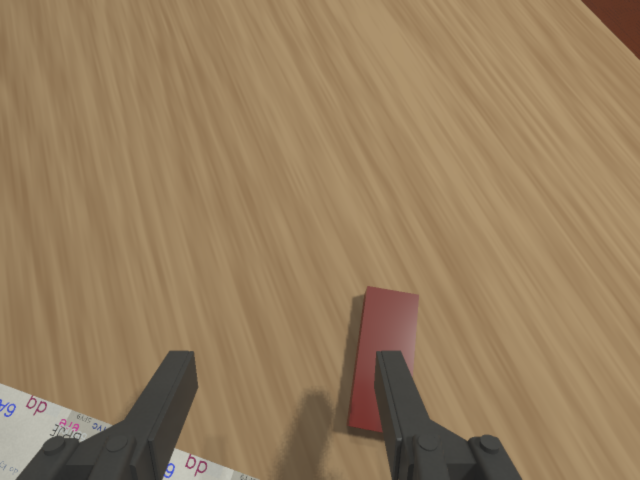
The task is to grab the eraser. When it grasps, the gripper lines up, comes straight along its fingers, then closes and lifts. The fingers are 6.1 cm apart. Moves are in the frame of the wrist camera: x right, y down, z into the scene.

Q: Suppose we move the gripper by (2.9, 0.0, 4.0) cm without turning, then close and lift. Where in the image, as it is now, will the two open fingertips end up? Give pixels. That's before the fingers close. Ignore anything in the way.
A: (289, 341) and (428, 341)

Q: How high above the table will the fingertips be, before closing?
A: 1.2 cm

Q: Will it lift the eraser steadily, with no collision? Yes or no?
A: Yes

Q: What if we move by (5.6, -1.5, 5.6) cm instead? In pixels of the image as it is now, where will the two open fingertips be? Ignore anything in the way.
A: (348, 300) and (475, 300)
